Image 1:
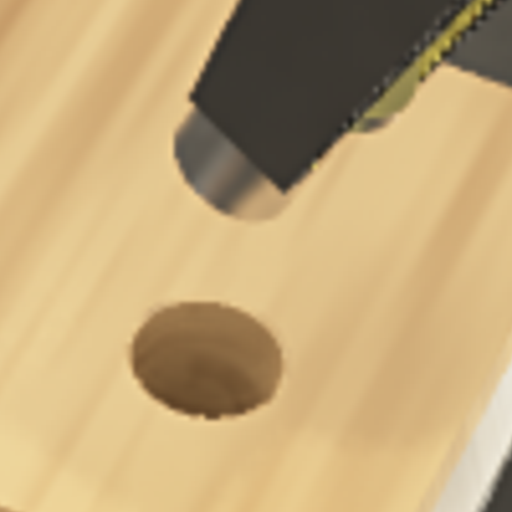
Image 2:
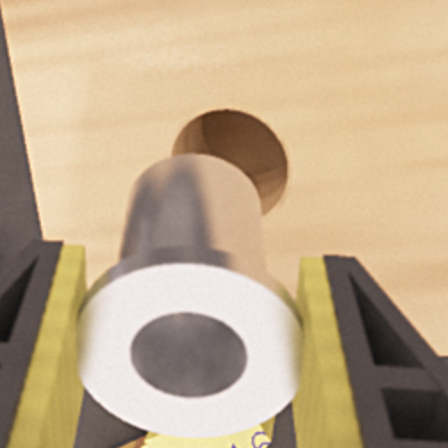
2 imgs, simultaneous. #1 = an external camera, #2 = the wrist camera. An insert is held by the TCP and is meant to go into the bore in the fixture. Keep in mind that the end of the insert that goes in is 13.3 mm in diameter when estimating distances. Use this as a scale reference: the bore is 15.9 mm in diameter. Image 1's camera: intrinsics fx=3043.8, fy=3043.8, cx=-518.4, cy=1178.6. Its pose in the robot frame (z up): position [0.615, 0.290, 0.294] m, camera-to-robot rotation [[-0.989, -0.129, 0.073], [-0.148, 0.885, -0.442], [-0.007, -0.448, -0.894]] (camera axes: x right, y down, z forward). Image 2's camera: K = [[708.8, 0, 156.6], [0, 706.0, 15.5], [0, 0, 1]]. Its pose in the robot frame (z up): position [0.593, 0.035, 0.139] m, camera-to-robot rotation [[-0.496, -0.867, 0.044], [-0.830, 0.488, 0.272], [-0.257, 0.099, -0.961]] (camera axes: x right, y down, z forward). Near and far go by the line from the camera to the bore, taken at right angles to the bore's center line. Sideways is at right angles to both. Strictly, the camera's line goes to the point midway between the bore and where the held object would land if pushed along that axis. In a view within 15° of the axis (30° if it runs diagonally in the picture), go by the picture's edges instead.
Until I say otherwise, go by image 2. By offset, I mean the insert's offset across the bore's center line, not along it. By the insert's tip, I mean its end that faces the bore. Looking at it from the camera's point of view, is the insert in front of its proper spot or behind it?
front

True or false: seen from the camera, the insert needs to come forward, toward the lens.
False

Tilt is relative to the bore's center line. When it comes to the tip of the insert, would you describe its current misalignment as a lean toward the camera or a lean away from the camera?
Toward

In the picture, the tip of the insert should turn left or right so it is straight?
right
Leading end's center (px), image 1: [232, 166]
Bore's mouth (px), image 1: [208, 355]
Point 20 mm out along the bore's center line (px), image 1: [249, 215]
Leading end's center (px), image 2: [193, 210]
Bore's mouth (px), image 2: [227, 168]
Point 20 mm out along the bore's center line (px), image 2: [196, 226]
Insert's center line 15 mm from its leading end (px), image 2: [189, 330]
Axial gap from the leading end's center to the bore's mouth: 24.0 mm
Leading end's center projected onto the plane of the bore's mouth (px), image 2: [231, 144]
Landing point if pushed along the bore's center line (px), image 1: [183, 337]
